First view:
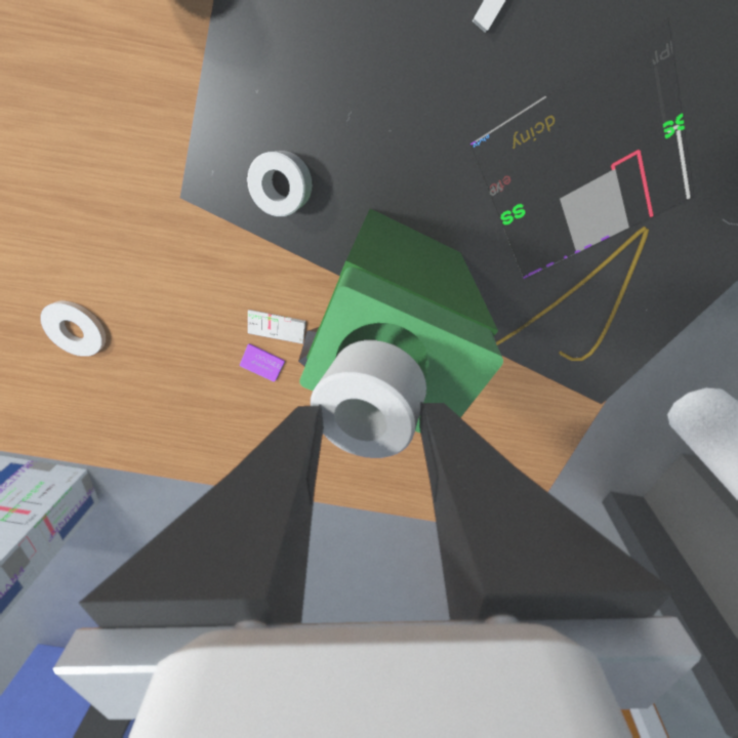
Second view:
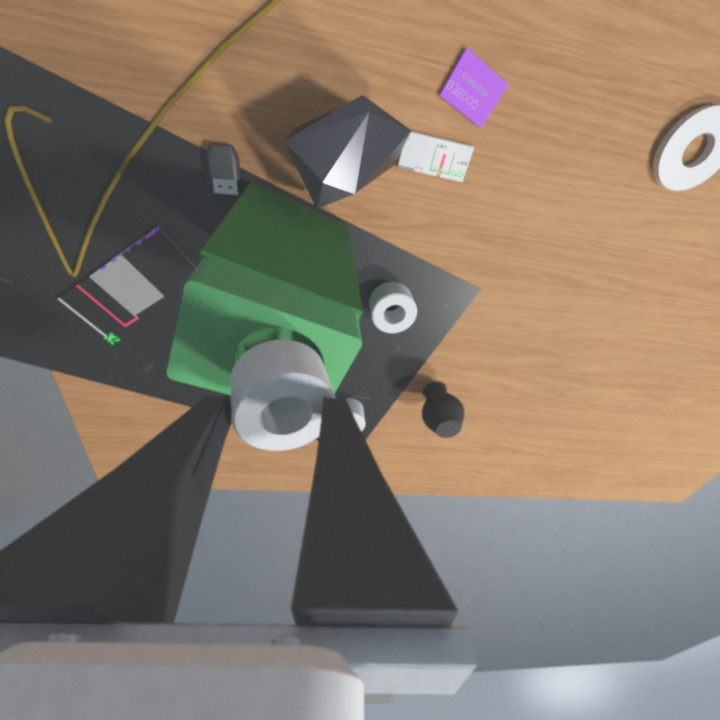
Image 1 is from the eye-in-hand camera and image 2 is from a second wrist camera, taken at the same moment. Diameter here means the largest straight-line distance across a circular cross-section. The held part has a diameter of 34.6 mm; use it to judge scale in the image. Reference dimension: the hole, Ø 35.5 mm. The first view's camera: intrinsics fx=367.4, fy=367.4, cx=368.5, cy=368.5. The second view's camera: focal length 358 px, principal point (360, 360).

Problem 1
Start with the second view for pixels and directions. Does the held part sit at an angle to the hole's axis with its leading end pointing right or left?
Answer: left
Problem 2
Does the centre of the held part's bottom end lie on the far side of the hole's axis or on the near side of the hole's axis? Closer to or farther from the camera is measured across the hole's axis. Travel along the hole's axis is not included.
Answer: near side
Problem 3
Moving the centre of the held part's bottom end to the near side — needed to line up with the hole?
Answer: no
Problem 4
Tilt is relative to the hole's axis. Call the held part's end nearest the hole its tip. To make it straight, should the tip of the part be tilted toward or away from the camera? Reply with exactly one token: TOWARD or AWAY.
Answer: TOWARD
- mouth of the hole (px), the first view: (381, 365)
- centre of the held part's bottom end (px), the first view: (377, 383)
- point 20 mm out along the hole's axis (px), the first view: (378, 396)
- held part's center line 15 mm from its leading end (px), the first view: (365, 409)
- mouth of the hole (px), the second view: (279, 365)
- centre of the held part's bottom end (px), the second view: (279, 378)
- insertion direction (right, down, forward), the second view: [-0.08, -0.61, 0.79]
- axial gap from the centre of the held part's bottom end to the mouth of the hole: 10.0 mm
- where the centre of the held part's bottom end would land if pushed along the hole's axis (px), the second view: (281, 362)
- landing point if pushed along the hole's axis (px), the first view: (379, 368)
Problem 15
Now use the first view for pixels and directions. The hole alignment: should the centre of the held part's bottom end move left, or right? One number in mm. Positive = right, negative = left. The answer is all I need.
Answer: +0.8
